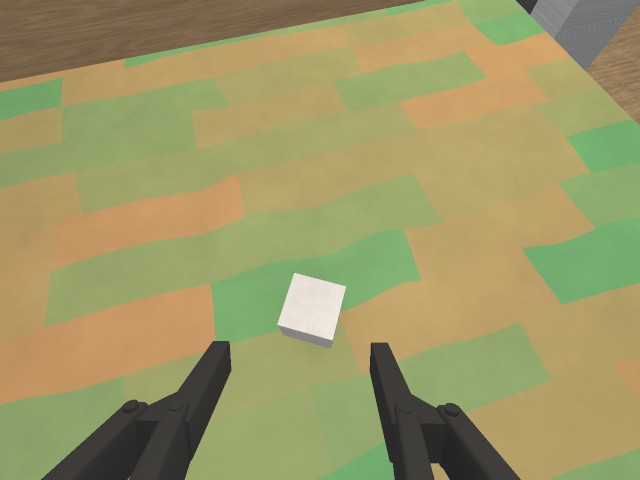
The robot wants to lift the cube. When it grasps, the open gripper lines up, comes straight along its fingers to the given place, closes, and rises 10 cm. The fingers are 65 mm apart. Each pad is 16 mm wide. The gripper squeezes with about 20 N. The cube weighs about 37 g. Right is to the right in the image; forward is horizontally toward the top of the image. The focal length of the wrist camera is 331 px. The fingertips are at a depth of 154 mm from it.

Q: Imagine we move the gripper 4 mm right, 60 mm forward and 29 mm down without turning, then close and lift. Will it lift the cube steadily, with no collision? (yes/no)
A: no

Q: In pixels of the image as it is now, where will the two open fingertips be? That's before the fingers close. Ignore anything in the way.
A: (260, 260) and (364, 261)

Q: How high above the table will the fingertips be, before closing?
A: 44 mm

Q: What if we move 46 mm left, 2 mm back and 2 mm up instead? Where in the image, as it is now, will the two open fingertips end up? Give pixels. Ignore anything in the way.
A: (129, 360) and (271, 361)

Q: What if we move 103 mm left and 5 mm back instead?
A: (4, 368) and (145, 370)

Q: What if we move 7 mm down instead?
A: (234, 357) and (368, 359)

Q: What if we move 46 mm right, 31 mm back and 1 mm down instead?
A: (329, 431) and (481, 433)

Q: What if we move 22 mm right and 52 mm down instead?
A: (288, 366) and (395, 367)

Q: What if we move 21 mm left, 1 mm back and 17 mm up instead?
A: (169, 353) and (324, 355)

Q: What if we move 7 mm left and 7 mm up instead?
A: (211, 354) and (357, 355)
